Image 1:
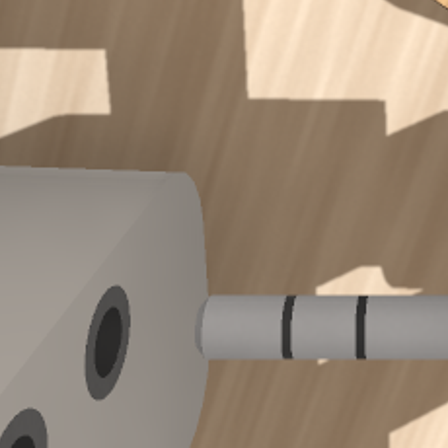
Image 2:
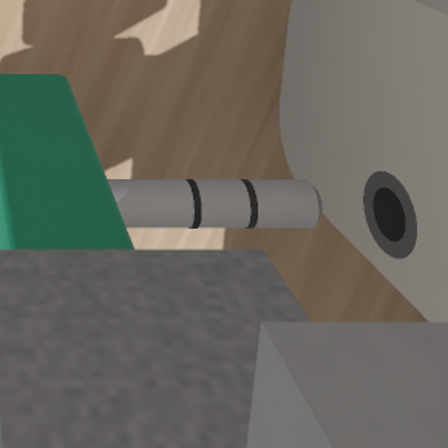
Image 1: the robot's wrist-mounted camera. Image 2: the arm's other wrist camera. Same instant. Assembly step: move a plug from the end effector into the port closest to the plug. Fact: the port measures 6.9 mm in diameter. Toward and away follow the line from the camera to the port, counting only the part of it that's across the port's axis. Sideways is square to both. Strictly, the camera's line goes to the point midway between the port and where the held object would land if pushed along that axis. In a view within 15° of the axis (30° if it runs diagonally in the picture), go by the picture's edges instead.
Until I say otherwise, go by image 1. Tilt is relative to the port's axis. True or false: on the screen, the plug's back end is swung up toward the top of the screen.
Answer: True
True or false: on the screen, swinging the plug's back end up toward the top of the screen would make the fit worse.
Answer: True
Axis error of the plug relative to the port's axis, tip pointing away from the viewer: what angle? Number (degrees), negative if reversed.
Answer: -3
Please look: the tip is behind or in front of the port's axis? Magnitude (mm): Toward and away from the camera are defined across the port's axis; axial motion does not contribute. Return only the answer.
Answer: Behind, 2.5 mm
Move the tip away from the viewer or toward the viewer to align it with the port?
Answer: Toward
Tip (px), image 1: (200, 327)
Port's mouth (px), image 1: (108, 341)
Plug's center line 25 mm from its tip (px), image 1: (439, 327)
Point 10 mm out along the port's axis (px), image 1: (204, 346)
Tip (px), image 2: (314, 203)
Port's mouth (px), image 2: (389, 214)
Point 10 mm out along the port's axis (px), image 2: (316, 216)
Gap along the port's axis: 8.6 mm
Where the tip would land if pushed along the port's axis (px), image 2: (374, 201)
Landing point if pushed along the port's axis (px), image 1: (120, 323)
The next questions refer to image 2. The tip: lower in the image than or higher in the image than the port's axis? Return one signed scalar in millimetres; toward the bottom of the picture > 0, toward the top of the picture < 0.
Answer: -1.6
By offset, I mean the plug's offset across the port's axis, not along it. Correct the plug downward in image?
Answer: Yes
